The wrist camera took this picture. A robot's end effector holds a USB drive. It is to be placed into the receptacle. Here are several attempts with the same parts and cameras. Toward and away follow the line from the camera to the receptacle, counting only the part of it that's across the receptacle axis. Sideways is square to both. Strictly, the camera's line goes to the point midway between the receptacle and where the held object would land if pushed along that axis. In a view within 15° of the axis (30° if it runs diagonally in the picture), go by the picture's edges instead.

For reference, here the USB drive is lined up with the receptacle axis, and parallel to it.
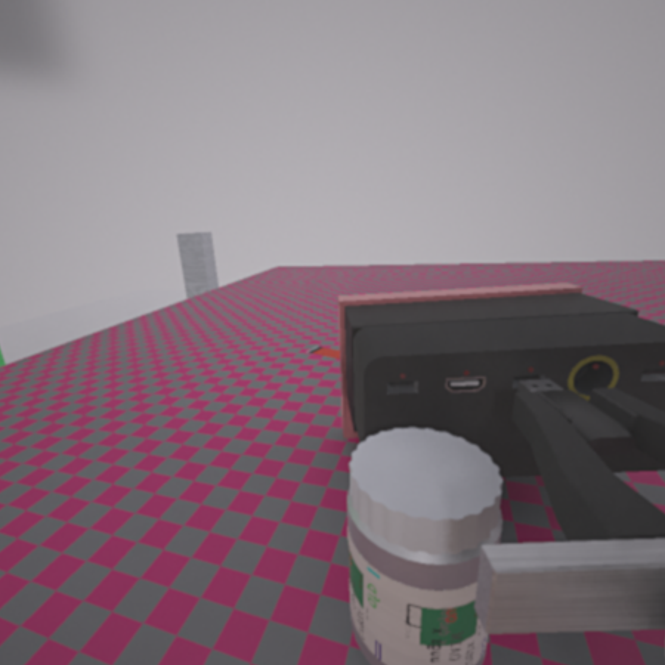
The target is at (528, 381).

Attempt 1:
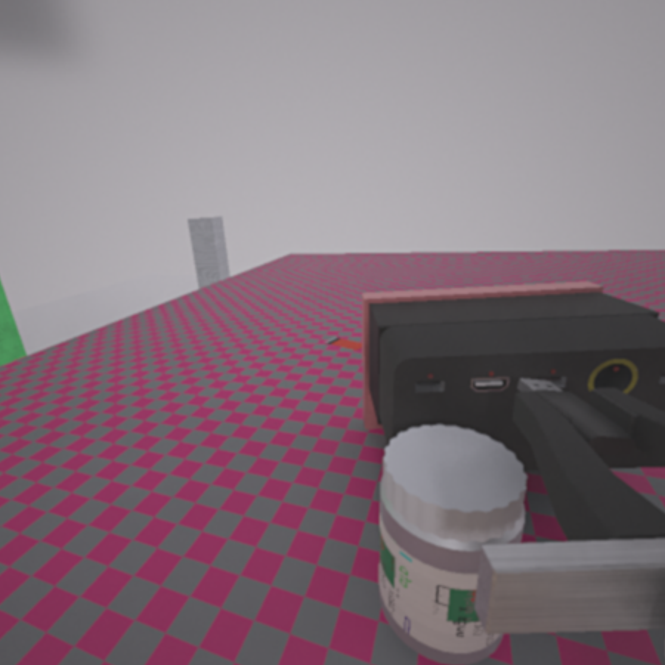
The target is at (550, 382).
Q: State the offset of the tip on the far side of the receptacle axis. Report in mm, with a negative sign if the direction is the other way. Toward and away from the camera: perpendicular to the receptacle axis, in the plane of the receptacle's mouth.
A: -13.8

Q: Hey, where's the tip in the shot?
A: (532, 384)

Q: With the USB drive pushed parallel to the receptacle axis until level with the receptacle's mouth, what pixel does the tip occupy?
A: (519, 372)

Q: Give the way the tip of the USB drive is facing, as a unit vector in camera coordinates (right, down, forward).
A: [0.02, -0.32, 0.95]

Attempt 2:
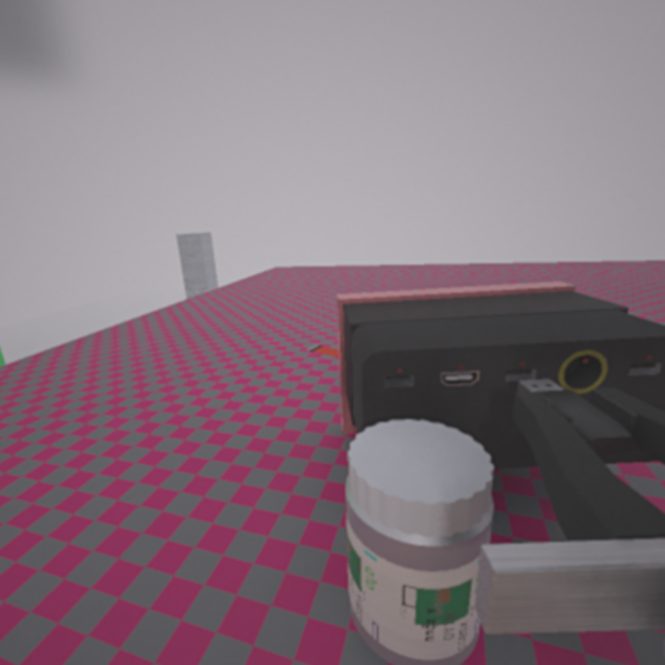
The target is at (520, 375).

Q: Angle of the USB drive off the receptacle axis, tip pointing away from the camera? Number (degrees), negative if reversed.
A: 0

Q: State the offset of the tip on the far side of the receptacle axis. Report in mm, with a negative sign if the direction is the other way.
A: 0.0

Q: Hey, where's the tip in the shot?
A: (532, 384)

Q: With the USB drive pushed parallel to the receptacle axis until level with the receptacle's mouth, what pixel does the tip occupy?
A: (520, 375)

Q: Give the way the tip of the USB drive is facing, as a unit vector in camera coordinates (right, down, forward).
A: [0.02, -0.32, 0.95]

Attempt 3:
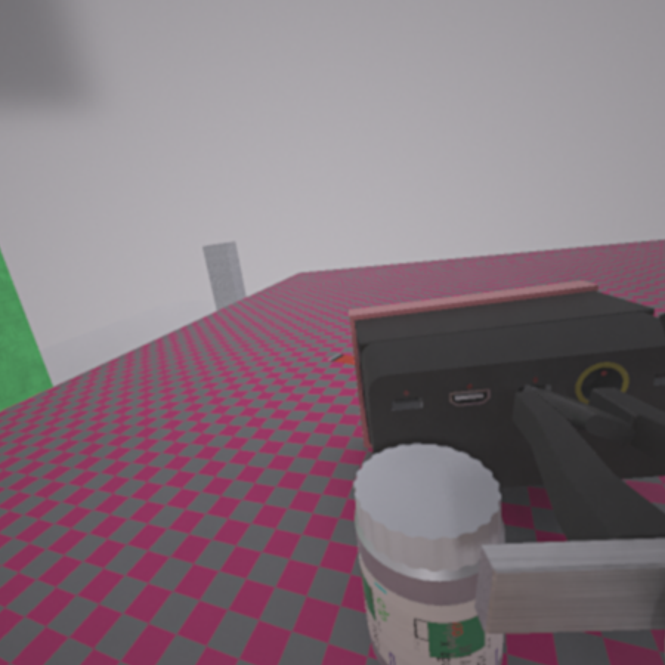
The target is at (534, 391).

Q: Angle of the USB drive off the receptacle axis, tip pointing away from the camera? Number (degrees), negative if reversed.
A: 10

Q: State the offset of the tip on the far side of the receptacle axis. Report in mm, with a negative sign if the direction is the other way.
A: -0.1

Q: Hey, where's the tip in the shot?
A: (538, 394)

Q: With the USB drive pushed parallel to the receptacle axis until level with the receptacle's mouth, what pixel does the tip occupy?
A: (534, 391)

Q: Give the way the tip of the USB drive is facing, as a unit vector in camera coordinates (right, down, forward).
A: [0.11, -0.11, 0.99]
